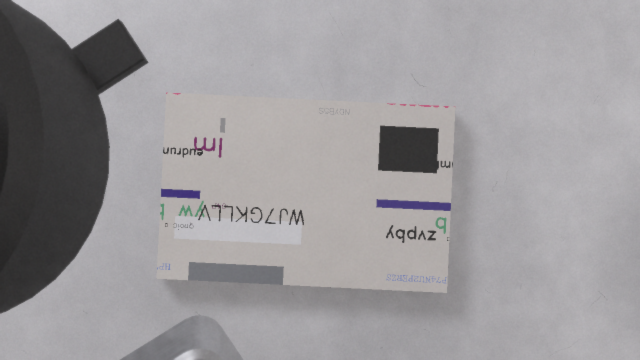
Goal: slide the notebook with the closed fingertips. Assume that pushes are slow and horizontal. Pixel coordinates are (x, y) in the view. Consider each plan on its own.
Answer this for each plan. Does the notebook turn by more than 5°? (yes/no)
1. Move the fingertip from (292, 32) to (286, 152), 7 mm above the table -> yes
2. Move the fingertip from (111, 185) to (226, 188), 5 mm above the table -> no
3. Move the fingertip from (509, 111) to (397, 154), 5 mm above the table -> no
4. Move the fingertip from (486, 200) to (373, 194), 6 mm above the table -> no
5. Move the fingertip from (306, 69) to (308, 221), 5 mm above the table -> no
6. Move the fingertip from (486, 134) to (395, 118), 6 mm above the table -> yes
